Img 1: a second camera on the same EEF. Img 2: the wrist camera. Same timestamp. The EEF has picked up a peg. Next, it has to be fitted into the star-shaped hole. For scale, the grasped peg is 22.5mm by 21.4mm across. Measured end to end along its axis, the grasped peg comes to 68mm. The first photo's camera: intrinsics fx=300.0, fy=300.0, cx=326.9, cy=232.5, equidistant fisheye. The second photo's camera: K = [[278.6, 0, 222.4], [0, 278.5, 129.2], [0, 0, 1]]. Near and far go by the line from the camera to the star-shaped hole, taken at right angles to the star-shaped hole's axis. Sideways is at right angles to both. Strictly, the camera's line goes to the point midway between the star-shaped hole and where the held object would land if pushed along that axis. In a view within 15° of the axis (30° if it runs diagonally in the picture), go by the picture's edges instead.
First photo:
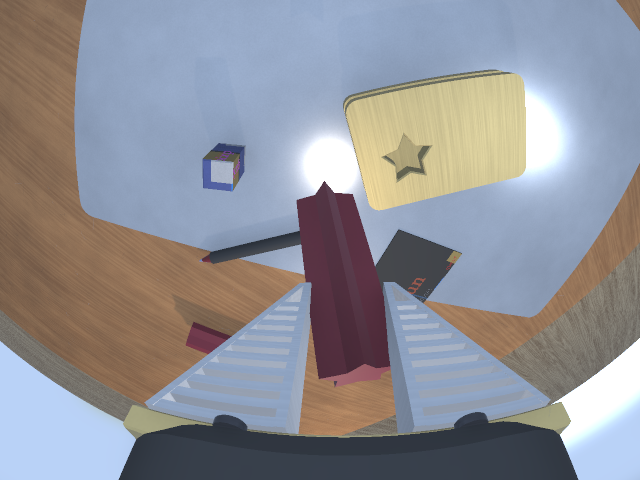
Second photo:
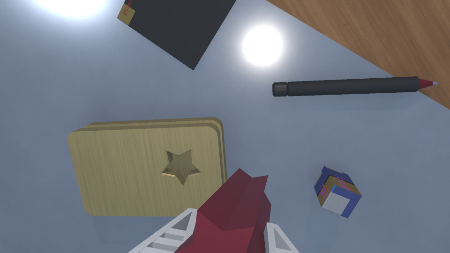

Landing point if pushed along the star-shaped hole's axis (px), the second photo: [251, 167]
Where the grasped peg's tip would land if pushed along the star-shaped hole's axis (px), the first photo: [324, 177]
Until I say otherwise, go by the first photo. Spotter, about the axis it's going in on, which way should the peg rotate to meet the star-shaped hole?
Counterclockwise
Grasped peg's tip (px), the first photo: [324, 203]
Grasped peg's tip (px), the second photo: [249, 191]
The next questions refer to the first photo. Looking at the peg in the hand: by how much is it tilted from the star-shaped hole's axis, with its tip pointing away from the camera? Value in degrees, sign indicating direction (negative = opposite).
-16
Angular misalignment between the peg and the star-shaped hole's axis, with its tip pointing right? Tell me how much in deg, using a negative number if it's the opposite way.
-1
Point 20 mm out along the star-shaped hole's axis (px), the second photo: [169, 183]
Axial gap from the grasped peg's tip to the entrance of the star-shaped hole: 26.5 mm
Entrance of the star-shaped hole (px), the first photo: [408, 158]
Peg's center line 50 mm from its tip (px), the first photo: [348, 317]
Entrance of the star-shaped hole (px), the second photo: [180, 167]
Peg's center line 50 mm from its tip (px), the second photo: [230, 229]
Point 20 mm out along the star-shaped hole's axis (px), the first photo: [420, 174]
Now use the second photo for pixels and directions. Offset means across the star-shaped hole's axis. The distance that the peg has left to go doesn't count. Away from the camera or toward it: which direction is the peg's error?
Toward the camera.
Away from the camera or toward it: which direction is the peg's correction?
Away from the camera.
